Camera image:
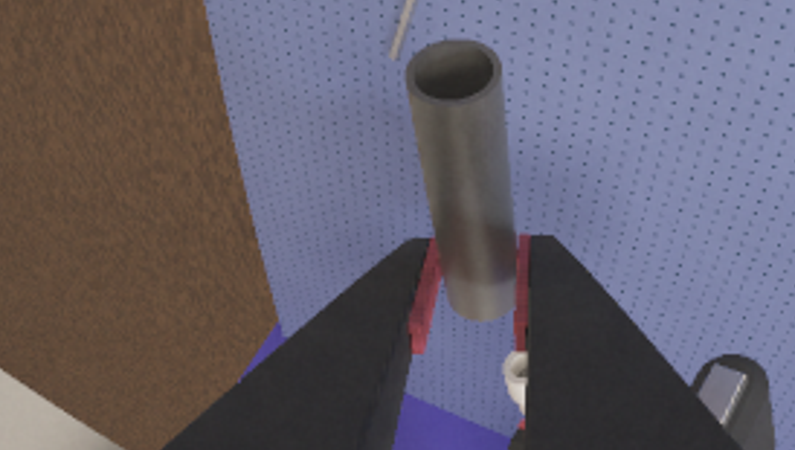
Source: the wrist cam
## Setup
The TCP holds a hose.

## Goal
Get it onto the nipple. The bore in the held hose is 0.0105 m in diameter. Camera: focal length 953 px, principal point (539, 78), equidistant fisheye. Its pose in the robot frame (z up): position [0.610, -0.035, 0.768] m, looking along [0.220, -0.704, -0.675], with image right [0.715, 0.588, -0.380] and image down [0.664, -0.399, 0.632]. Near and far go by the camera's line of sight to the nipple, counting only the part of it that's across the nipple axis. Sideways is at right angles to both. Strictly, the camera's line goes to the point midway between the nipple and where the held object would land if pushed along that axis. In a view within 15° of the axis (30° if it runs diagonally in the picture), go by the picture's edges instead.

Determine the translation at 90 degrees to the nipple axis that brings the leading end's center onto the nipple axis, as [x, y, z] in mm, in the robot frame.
[2.1, 2.1, 3.4]

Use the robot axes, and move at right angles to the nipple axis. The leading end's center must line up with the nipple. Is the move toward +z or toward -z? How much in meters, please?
+z, 0.0034 m

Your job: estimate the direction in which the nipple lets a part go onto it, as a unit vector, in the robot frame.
[0.79, -0.61, -0.12]

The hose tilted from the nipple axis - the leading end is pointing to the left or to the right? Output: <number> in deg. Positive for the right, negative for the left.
-11.6

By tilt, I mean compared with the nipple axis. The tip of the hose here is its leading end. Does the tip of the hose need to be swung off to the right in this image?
Yes.

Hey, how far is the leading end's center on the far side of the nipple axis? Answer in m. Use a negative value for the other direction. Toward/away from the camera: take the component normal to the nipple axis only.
0.0045

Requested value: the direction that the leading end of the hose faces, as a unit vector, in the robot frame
[0.65, -0.76, -0.03]
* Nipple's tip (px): (523, 365)
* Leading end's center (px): (483, 290)
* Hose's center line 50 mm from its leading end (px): (454, 81)
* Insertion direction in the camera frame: [0.25, 0.69, 0.68]
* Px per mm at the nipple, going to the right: 5.4
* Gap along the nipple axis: 0.0204 m
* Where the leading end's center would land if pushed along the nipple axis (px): (515, 346)
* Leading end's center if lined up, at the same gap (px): (491, 310)
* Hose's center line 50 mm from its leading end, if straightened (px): (372, 92)
